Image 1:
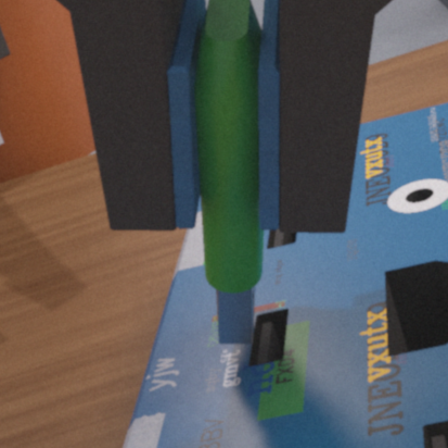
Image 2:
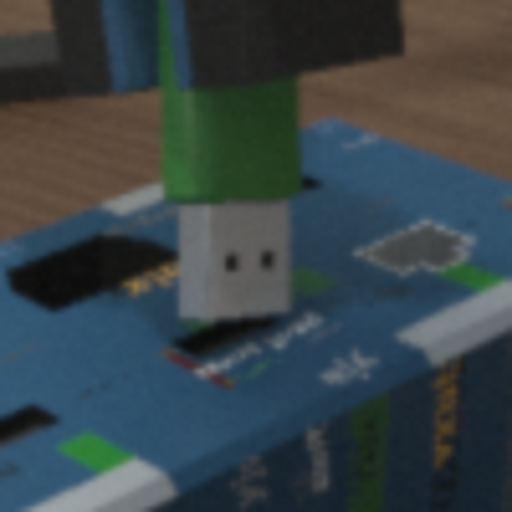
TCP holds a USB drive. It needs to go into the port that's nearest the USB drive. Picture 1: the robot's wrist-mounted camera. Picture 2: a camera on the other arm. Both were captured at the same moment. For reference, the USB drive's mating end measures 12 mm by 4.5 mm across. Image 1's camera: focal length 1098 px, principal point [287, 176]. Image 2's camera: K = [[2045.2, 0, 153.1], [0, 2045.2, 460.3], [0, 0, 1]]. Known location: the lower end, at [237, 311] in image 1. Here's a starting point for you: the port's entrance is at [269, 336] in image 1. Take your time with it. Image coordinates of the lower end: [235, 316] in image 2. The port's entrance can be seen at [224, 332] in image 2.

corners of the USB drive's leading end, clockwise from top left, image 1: [223, 279], [255, 279], [252, 345], [218, 345]
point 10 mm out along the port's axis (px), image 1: [247, 274]
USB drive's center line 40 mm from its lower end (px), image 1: [229, 66]
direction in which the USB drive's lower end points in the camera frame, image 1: [-0.01, 0.76, 0.65]
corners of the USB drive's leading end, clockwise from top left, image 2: [179, 320], [260, 312], [291, 313], [209, 321]
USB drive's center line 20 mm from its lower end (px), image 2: [231, 121]
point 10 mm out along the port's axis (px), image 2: [225, 246]
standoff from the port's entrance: 3.8 mm
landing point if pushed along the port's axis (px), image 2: [235, 349]
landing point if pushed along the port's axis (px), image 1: [246, 334]

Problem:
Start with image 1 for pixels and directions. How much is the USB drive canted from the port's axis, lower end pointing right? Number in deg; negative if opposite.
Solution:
-12

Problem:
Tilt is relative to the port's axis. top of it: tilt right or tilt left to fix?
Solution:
left

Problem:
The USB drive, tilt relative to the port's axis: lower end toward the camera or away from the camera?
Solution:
away

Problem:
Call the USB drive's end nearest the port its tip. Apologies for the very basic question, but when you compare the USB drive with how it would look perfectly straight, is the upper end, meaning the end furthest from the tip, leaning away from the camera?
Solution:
No

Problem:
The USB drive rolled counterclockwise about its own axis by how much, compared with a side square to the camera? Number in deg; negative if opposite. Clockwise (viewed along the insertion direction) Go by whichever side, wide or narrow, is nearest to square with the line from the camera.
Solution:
-4

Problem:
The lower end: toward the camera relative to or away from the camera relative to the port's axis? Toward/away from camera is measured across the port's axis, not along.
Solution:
away

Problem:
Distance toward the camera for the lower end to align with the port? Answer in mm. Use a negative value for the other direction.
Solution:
2.7

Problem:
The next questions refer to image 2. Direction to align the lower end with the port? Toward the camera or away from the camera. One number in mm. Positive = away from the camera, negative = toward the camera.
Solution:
3.7

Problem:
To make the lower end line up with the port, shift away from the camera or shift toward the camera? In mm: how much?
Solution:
away, 3.7 mm
